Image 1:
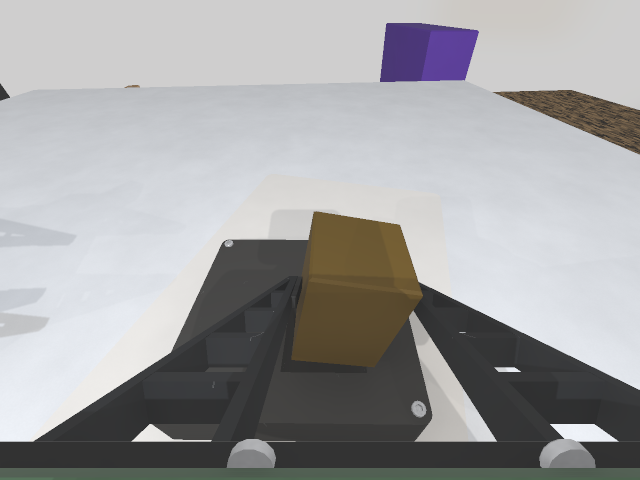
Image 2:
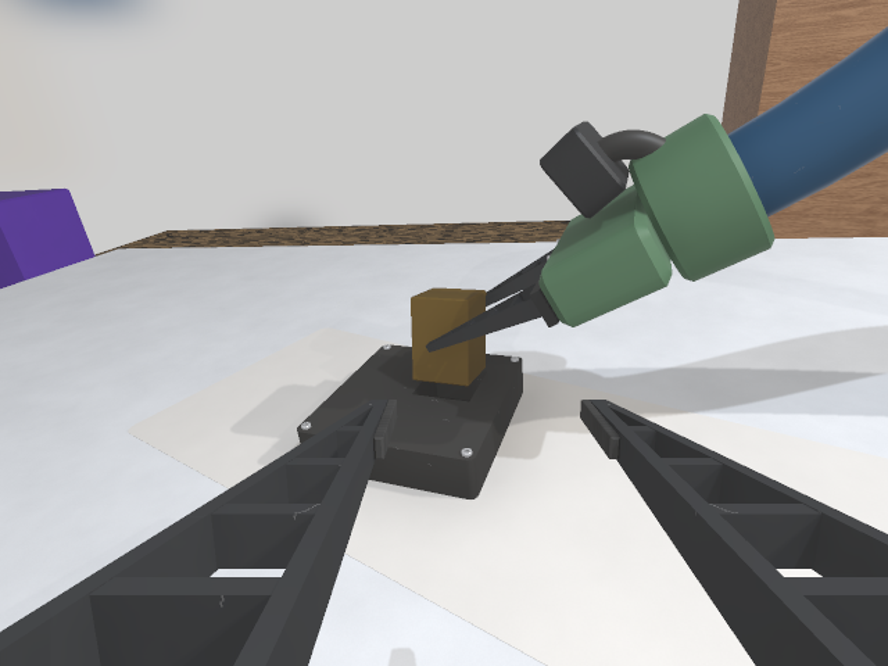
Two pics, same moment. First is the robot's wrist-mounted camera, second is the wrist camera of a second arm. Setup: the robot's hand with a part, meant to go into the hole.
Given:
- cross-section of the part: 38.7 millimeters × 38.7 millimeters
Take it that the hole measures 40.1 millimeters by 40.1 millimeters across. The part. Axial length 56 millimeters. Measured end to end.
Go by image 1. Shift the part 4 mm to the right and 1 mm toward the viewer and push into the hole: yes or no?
No. That move goes the wrong way. Swing the part's rear end 11° to the left, pivoting on its bottom. Move the part 4 mm to the left and 1 mm toward the viewer. Then guide it straight in.
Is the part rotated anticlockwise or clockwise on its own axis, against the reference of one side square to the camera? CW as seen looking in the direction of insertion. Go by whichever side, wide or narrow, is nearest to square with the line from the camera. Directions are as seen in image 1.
anticlockwise
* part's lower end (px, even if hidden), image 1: (332, 326)
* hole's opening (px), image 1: (324, 333)
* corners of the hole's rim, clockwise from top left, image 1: (290, 301), (360, 301), (367, 373), (280, 372)
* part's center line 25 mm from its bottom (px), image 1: (343, 297)
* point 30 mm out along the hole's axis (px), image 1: (323, 297)
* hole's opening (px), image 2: (450, 382)
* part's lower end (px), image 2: (450, 374)
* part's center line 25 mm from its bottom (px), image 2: (450, 339)
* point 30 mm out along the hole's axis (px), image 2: (447, 342)
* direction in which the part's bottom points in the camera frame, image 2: [0.01, 0.97, 0.26]
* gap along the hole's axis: 4 mm
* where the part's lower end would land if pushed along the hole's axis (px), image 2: (450, 379)
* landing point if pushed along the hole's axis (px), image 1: (332, 330)
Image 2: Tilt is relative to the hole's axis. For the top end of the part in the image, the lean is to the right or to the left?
right
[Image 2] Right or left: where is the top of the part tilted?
right
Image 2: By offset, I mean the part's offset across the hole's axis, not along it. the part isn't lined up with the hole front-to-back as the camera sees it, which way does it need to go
forward, toward the camera
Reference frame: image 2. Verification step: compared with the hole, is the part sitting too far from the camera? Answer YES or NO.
YES
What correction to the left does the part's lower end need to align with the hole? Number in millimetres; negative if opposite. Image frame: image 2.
0
